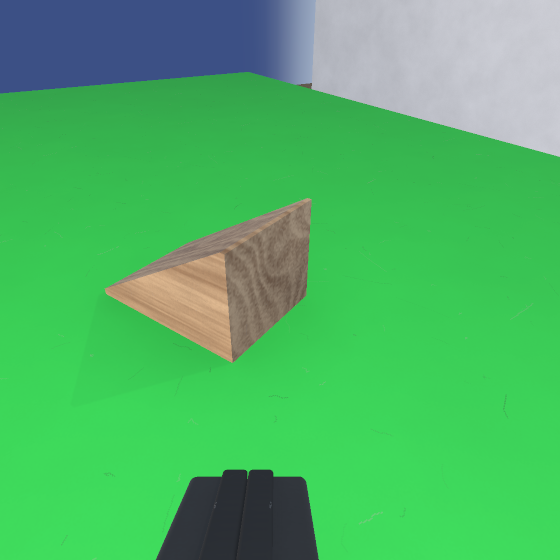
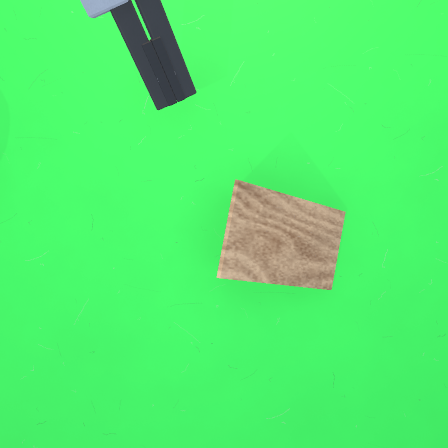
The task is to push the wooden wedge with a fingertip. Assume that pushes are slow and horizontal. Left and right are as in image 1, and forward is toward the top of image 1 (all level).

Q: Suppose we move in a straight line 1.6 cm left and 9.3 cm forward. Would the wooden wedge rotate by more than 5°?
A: No.
